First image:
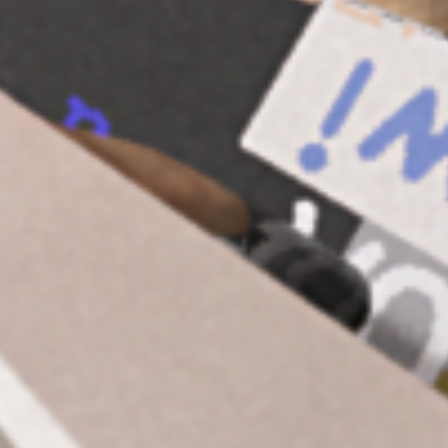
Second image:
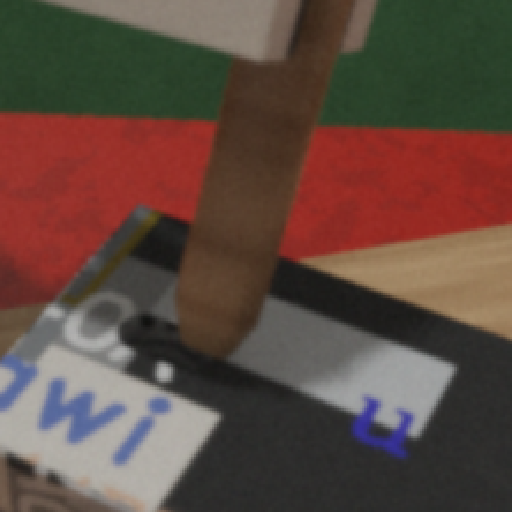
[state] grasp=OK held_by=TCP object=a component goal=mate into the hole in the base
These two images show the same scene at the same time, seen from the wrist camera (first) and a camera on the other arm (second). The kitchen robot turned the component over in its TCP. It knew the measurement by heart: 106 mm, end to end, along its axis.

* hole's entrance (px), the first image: (302,278)
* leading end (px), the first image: (222,204)
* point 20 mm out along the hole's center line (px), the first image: (75,109)
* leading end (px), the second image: (205,346)
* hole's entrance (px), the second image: (164,341)
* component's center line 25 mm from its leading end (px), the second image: (273,95)
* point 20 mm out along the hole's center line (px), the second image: (169,182)
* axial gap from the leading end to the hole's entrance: 2.8 mm
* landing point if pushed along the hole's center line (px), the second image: (204,366)
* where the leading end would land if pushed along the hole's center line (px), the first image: (252,227)
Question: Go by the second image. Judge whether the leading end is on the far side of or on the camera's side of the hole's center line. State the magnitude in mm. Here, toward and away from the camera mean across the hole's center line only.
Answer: camera's side, 3.2 mm
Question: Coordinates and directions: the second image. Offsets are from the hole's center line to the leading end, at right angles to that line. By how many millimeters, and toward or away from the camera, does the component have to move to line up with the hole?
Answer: 3.2 mm away from the camera.
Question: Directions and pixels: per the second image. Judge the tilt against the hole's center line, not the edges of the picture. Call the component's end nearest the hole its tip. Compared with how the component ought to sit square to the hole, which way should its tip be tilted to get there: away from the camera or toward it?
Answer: Away from the camera
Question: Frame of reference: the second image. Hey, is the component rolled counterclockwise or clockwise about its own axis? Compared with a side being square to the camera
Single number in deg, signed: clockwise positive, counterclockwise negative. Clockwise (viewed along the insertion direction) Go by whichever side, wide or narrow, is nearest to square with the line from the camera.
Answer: 18
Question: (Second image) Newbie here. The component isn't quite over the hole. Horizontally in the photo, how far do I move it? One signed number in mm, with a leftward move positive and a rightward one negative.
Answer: +4.0 mm
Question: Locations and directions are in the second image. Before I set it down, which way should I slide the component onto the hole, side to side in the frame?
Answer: Left
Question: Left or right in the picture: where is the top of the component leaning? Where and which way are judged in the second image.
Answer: Right
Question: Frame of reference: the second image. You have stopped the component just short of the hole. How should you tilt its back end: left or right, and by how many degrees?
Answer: Left, 10°
